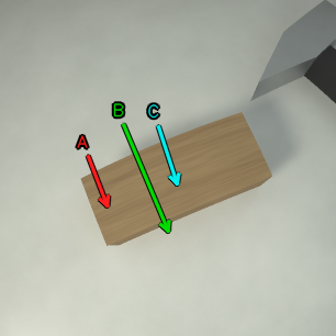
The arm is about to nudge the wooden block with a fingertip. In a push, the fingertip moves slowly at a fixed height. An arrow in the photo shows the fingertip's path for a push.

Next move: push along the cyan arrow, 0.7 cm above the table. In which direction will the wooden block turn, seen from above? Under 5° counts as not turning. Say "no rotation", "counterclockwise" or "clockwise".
no rotation
